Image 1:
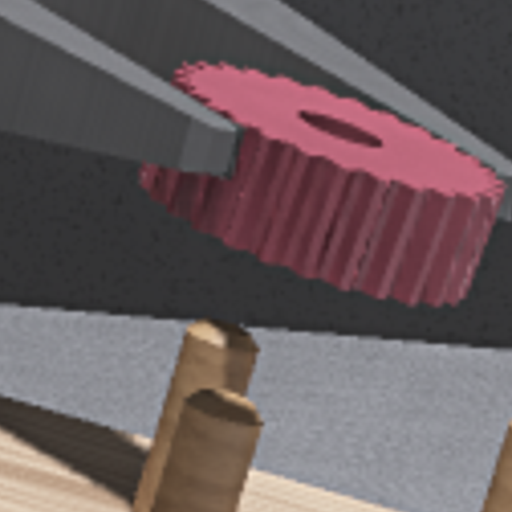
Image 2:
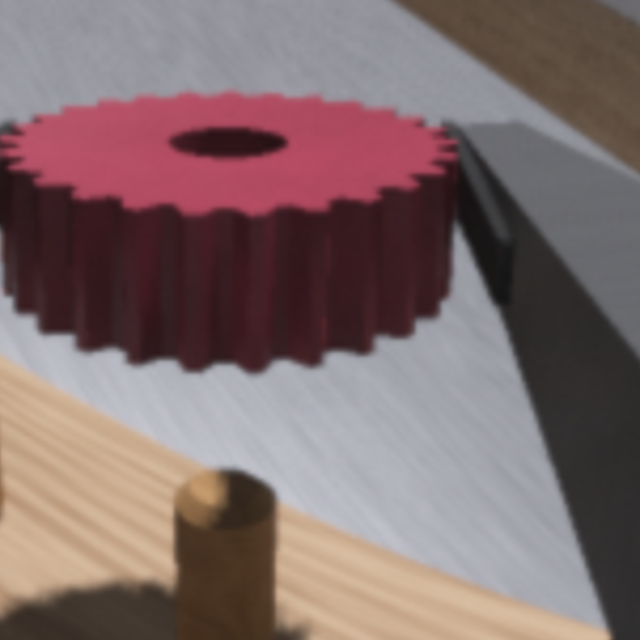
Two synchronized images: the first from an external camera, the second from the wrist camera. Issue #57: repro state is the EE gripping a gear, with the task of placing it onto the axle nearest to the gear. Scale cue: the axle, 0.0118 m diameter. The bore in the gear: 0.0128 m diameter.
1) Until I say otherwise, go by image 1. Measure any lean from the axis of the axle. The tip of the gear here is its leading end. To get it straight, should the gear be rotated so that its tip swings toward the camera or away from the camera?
Toward the camera
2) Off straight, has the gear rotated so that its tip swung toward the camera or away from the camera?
Away from the camera
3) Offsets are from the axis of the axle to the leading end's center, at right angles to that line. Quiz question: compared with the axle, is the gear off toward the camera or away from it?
Toward it
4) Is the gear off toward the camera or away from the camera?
toward the camera
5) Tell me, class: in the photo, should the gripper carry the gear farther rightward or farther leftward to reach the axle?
It should carry it farther leftward.
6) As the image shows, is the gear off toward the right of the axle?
Yes
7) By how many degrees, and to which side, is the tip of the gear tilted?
3° to the left
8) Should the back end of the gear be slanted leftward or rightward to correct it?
It should be slanted leftward.
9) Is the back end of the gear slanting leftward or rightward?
It slants rightward.
